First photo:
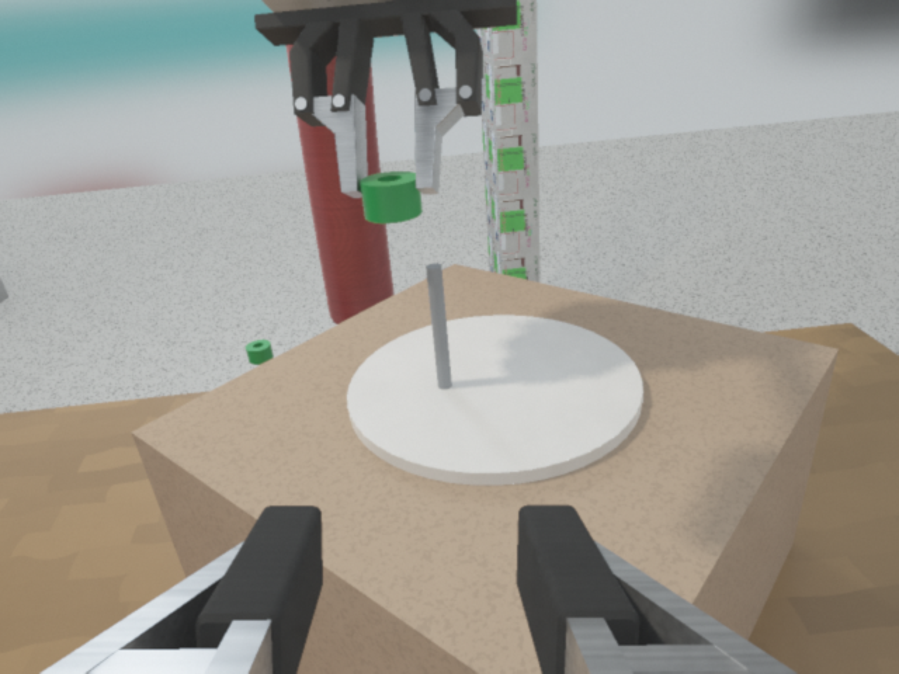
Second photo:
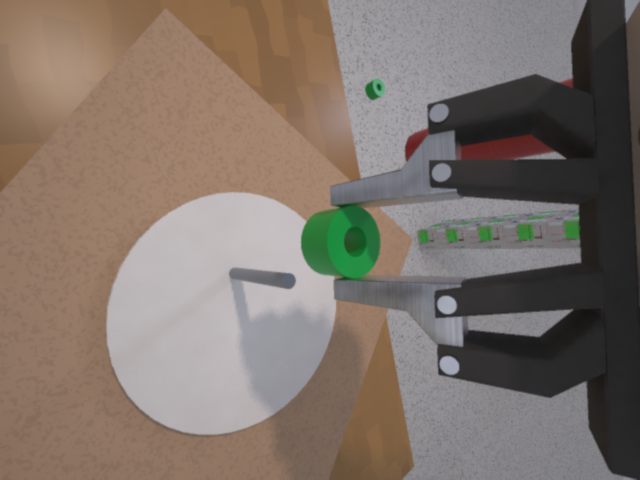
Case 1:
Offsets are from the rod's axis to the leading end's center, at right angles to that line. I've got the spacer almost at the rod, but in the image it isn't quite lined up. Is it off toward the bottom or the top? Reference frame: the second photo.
top

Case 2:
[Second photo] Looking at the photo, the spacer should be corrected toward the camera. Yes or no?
Yes
